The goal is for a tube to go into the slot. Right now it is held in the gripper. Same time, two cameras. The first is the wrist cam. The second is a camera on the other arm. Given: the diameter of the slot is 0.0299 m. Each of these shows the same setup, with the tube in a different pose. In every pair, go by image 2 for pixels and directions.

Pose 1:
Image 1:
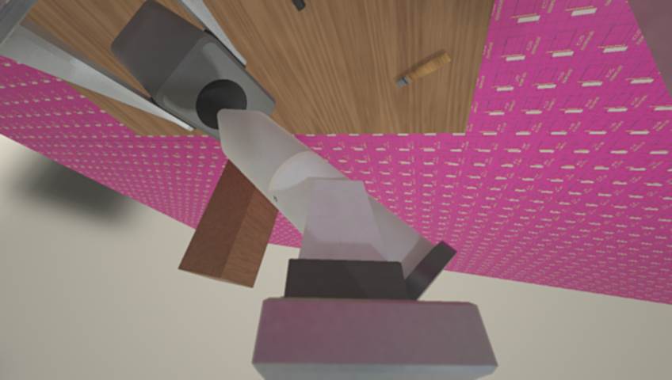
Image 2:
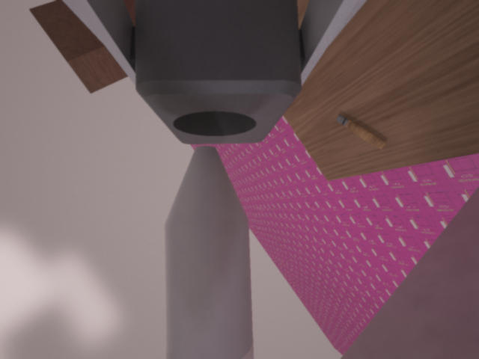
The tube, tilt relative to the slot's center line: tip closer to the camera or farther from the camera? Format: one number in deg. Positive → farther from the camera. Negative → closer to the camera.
0

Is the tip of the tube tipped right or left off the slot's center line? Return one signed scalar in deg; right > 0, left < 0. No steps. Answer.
0

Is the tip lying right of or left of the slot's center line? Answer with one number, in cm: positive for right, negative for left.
-0.4

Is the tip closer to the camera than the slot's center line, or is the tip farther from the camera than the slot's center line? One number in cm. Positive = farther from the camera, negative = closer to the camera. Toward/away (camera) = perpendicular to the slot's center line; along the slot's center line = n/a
-0.2

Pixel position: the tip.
[205, 148]

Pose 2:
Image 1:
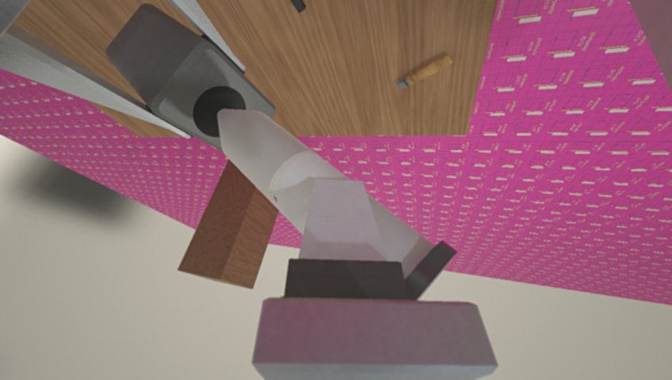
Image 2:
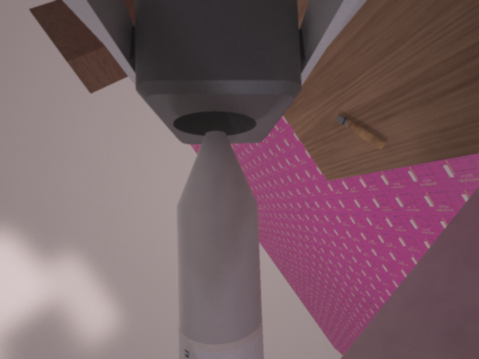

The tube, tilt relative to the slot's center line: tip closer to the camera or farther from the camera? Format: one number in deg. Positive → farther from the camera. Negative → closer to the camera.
0

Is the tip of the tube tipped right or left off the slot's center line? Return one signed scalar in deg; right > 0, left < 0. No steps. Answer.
0

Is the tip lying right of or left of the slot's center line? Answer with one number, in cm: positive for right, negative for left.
0.0

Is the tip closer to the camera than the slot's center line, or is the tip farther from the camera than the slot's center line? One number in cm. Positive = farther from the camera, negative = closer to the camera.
0.0

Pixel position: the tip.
[215, 133]

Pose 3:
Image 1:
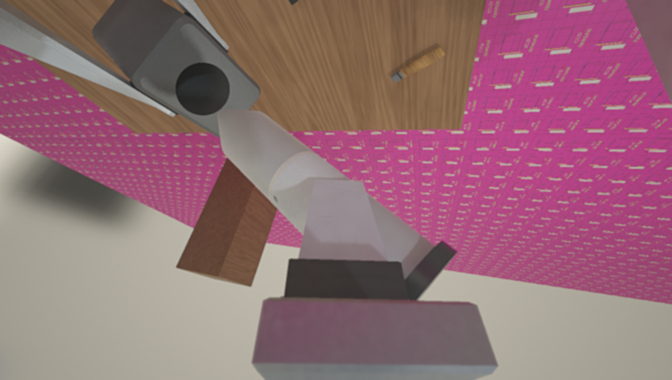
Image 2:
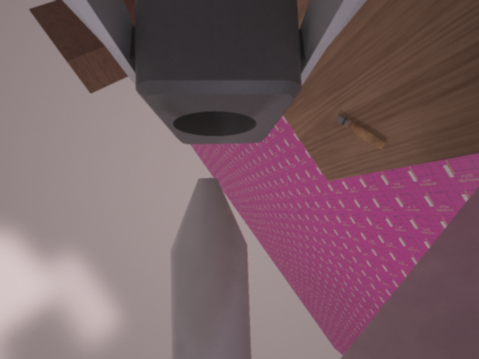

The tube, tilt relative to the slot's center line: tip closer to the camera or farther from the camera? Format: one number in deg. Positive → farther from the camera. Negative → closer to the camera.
0

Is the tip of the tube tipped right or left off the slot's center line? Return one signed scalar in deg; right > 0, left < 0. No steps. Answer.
0

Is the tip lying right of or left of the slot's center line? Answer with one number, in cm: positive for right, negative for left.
-0.3

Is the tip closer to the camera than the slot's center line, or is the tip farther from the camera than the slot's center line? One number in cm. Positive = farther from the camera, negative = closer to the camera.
0.5

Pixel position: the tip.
[207, 178]

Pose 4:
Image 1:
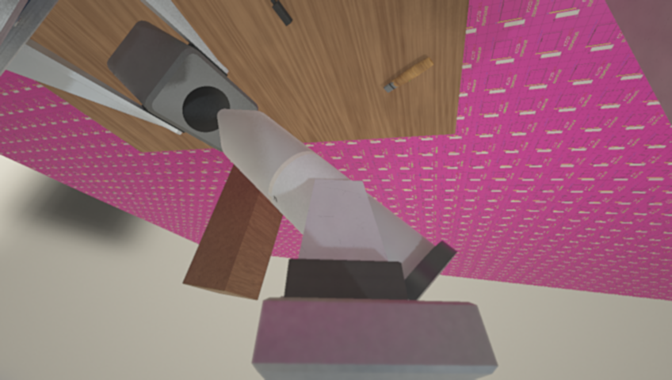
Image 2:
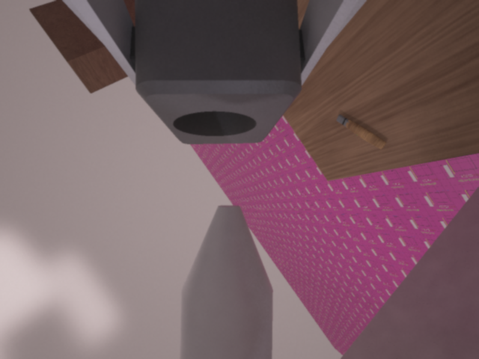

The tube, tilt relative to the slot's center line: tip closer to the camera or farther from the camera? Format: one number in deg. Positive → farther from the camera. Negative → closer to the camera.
-2

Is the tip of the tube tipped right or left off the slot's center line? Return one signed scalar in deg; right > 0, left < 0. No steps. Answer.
3

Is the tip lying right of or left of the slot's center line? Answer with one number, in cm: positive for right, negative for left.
0.4

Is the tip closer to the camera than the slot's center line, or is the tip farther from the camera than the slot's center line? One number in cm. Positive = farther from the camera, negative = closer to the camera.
-0.9

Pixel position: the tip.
[229, 206]

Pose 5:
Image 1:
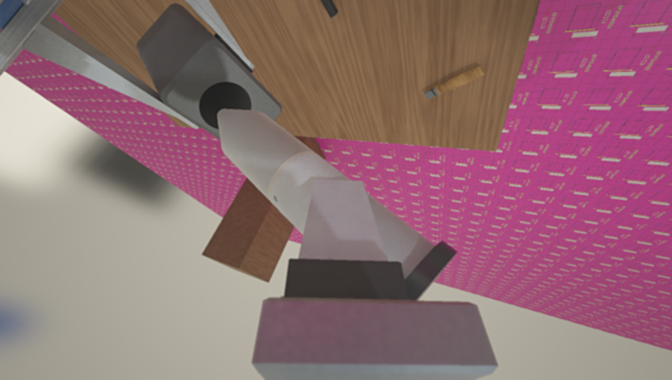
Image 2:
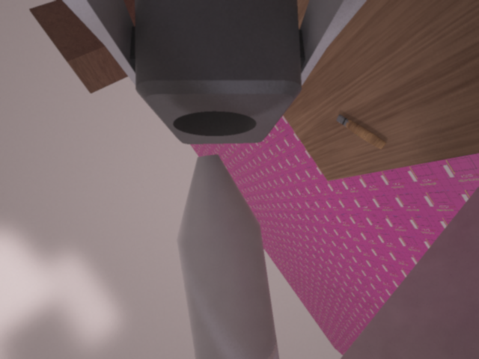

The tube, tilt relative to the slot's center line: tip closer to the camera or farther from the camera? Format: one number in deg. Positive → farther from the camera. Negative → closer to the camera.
-5

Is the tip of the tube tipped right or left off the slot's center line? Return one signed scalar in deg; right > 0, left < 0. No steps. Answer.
-7

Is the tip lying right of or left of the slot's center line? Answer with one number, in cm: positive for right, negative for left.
-0.3

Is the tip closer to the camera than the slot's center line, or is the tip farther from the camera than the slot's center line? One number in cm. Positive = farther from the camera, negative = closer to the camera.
-0.5

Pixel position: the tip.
[207, 156]
